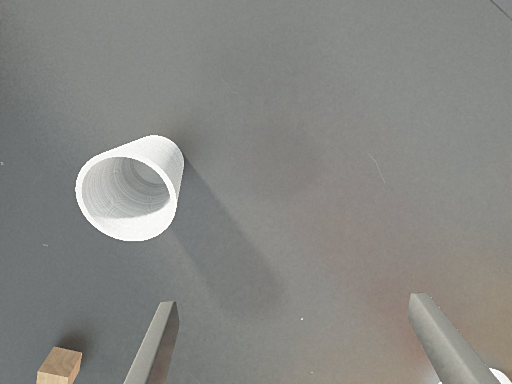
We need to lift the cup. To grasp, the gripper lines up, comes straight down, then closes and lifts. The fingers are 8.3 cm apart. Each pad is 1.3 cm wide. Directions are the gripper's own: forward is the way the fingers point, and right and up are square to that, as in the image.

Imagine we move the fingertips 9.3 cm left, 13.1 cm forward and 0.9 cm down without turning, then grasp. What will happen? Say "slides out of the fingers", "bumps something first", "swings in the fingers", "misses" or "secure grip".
secure grip

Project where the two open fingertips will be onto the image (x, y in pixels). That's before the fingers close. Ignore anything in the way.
[90, 195] and [203, 191]
